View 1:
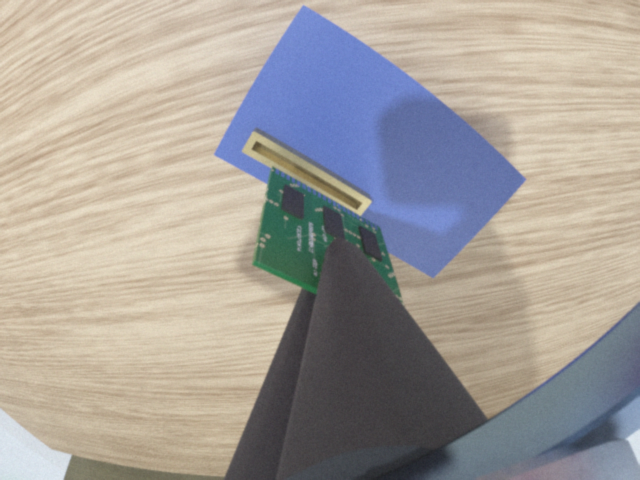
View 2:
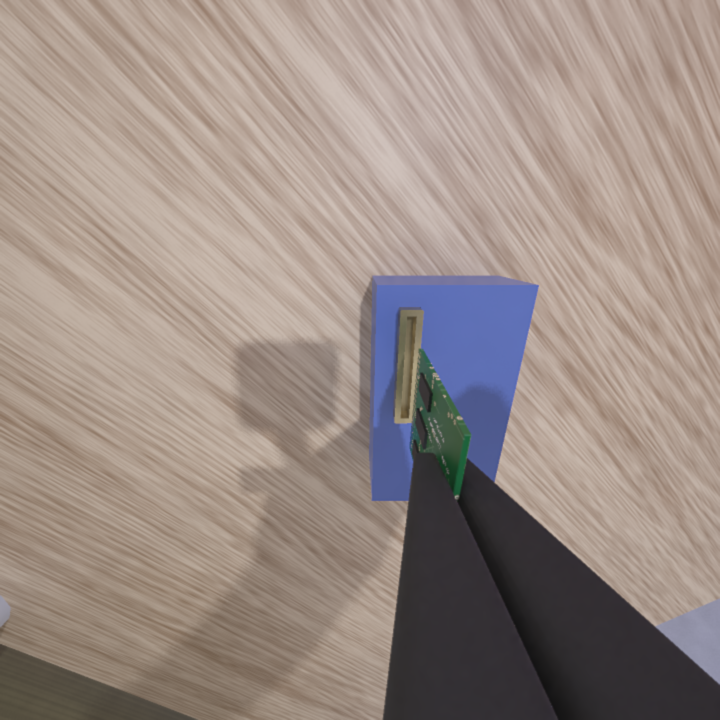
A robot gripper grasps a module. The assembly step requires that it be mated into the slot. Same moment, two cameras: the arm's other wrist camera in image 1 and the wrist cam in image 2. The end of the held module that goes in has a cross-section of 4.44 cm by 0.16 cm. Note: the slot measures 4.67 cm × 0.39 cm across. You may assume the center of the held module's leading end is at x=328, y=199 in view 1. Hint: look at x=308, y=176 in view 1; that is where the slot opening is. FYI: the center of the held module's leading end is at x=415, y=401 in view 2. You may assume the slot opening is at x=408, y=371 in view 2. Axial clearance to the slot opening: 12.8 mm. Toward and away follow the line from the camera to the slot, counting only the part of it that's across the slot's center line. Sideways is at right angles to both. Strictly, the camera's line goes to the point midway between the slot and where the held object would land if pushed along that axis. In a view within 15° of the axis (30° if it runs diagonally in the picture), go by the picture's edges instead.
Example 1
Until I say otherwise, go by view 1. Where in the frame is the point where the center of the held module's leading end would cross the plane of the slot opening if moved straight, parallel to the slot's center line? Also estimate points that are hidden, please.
x=327, y=183
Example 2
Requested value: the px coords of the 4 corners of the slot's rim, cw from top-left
x=256, y=140, x=362, y=203, x=356, y=210, x=251, y=149
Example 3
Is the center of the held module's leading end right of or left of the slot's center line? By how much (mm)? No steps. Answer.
6.7 mm right
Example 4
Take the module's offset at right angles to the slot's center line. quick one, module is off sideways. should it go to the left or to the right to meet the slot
to the left
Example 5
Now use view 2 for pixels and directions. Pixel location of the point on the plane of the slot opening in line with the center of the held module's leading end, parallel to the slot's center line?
x=409, y=386
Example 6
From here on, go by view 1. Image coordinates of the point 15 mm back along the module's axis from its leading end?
x=331, y=223
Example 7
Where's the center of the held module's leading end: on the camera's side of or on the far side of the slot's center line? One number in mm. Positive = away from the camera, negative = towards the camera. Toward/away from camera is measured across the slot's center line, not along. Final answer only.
3.0
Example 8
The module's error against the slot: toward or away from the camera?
Away
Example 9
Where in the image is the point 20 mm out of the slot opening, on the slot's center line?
x=307, y=201
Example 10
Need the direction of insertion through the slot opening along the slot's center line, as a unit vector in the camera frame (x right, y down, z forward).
[-0.01, -0.56, 0.83]
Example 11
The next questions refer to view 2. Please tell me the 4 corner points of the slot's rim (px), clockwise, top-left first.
x=407, y=316, x=416, y=316, x=409, y=418, x=400, y=418
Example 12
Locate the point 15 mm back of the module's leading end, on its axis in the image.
x=423, y=424
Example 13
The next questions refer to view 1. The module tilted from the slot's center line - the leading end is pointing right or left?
left
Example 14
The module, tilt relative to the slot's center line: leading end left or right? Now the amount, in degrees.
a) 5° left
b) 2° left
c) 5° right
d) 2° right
b
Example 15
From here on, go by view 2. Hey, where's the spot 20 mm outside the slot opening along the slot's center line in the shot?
x=417, y=393
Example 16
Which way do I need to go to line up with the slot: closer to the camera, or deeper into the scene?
Closer to the camera.
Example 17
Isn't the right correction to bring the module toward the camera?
Yes
